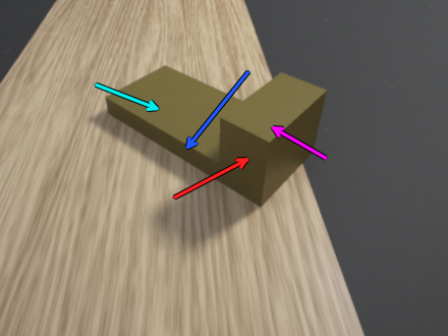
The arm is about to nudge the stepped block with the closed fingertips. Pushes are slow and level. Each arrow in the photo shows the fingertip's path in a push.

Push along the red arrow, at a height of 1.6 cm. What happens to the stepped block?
It slides, and turns counterclockwise by about 15° (seen from above).
